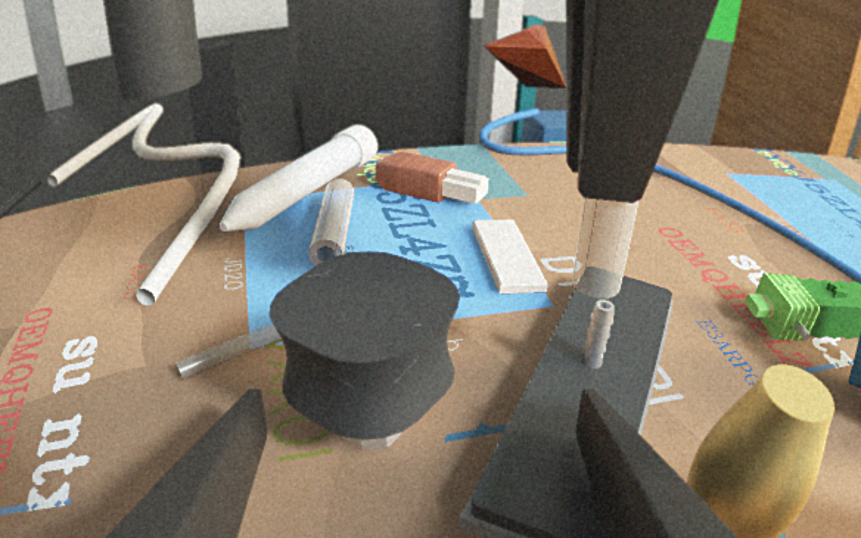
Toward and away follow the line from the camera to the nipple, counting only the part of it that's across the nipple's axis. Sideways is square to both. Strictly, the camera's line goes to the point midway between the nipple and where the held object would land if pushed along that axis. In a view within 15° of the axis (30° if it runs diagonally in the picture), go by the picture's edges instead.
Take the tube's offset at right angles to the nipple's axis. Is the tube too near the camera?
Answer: Yes

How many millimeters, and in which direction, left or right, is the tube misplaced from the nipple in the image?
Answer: 3 mm, left

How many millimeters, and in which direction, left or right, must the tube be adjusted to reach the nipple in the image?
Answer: 3 mm, right

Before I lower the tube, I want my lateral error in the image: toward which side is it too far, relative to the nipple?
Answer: The left.
